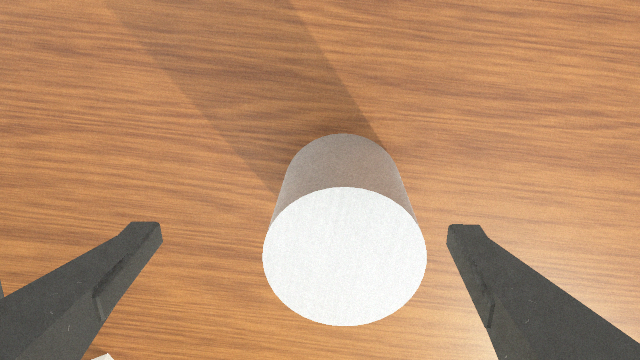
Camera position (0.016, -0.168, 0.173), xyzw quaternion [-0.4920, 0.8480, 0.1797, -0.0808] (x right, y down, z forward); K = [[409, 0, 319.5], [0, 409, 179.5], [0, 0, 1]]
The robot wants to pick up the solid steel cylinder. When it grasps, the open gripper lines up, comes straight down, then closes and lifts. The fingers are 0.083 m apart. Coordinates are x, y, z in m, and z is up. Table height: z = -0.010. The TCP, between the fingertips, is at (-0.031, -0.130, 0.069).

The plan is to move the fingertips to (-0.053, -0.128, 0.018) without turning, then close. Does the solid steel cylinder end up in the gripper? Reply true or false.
true

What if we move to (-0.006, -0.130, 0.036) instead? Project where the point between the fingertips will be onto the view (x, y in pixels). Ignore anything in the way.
(271, 128)

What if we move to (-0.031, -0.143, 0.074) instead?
(339, 222)

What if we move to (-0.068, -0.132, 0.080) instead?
(371, 345)

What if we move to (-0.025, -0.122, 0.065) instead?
(268, 222)
